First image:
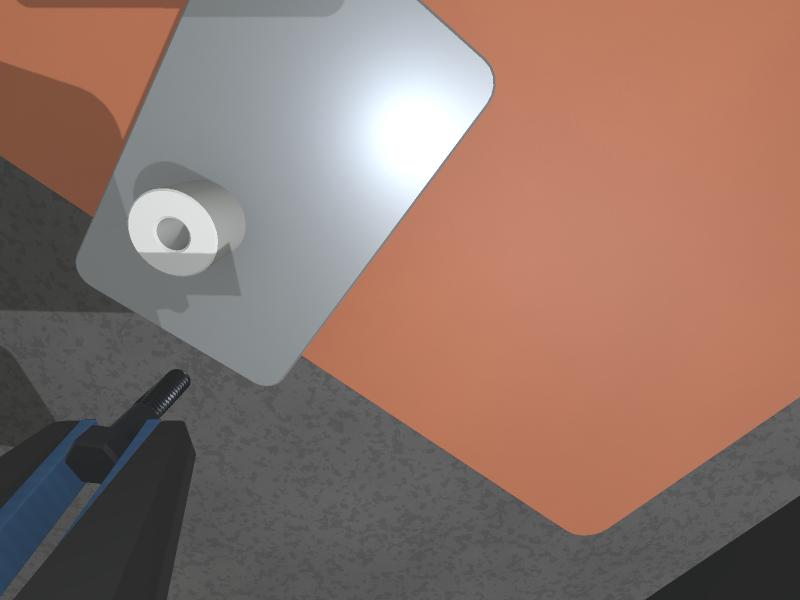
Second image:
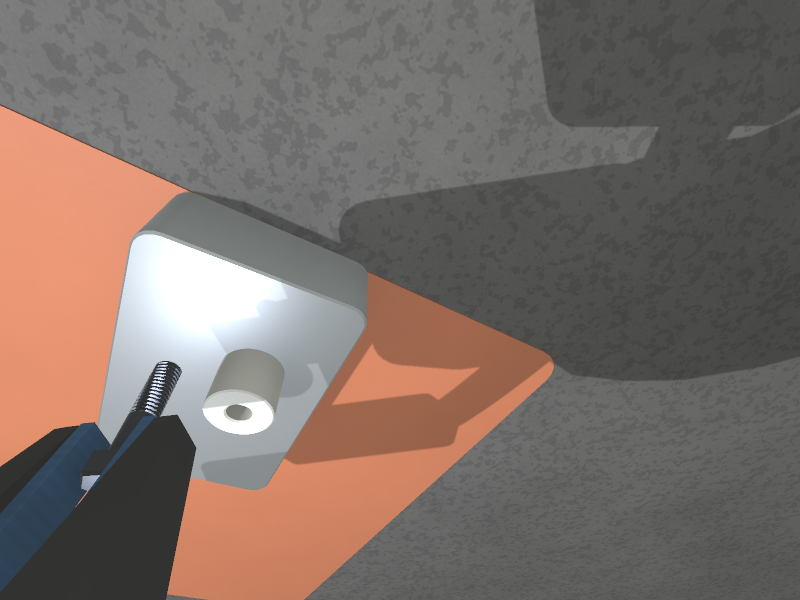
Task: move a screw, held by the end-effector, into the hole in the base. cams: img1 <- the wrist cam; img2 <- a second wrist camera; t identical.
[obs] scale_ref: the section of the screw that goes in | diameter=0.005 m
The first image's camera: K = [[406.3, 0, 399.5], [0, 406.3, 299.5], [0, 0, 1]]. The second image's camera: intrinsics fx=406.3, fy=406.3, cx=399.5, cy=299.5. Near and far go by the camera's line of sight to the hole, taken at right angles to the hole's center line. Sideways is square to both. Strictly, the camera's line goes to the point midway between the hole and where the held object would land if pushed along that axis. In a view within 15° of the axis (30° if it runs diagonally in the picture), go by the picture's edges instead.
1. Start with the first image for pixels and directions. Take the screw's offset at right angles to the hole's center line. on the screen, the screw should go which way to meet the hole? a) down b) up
b
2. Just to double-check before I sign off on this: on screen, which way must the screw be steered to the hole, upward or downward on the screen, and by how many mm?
Upward, 23.0 mm
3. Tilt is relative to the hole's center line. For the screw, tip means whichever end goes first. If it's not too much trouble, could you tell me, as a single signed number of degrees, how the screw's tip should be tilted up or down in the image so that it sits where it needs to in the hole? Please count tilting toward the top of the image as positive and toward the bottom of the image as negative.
+2°
